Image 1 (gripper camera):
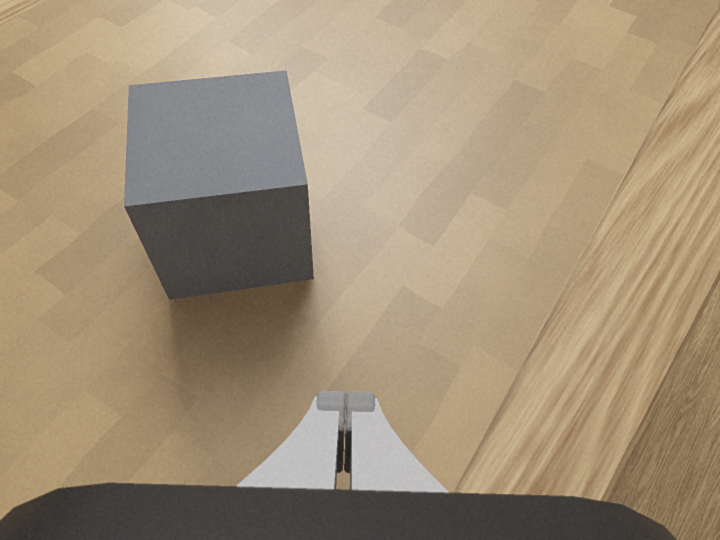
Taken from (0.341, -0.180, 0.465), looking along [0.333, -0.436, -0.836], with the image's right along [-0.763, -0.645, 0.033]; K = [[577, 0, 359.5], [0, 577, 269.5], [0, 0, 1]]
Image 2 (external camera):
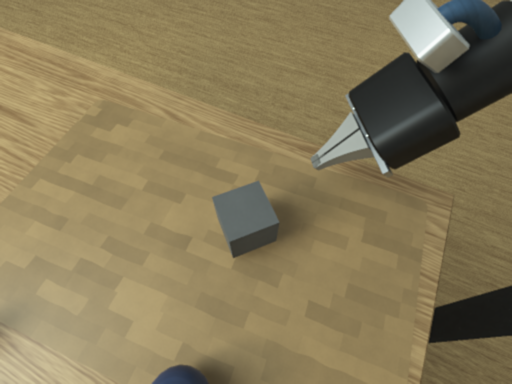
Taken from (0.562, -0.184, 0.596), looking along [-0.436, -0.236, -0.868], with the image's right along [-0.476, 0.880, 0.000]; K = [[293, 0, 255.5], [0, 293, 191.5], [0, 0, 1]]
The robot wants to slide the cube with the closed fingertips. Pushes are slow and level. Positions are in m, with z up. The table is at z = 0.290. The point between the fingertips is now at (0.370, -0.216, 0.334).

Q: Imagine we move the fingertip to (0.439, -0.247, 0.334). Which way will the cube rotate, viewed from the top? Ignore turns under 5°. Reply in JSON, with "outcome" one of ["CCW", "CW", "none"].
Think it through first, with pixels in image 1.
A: The push goes from (345, 411) to (237, 186).
In image 1, it goes mostly up.
The center of mass is at (226, 187). Projected to the push's height, it's at (216, 147).
The push's line passes through the center of mass.
Pushing up, through the center of mass, slides it with almost no turn.
Answer: {"outcome": "none"}
